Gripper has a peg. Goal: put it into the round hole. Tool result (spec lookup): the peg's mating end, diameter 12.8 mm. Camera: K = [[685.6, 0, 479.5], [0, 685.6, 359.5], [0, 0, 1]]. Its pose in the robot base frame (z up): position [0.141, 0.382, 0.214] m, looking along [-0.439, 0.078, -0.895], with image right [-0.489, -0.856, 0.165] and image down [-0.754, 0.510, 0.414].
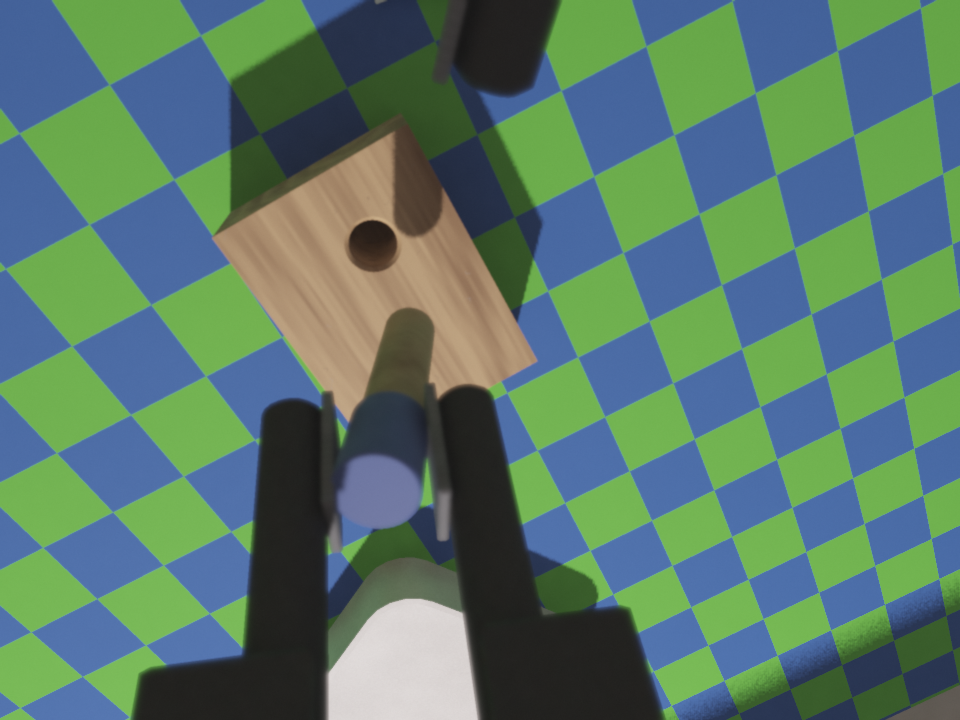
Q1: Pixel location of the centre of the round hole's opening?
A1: (373, 244)
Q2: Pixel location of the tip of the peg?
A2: (410, 329)
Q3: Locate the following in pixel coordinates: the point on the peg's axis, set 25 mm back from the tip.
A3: (401, 371)
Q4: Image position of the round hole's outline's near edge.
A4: (369, 220)
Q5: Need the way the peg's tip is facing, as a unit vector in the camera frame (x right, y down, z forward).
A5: [-0.01, -0.42, 0.91]
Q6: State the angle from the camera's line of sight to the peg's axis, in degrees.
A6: 22.5
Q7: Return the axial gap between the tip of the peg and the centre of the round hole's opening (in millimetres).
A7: 19.7
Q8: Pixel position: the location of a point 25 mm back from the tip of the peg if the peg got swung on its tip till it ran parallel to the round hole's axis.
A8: (418, 370)
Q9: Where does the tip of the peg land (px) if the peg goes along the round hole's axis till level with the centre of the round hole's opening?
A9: (405, 303)
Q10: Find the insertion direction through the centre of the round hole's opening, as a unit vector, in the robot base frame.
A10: [0.00, 0.00, -1.00]
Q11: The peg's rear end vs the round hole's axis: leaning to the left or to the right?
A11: left
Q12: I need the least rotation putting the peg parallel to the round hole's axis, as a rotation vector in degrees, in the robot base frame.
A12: [7, -5, 0]
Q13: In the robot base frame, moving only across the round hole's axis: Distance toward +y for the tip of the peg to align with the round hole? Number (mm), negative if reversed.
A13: -1.8
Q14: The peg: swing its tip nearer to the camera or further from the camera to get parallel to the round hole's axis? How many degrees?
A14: 1.1° nearer
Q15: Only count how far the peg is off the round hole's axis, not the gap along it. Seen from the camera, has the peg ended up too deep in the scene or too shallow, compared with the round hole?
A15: Too deep
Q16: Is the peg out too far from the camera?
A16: Yes
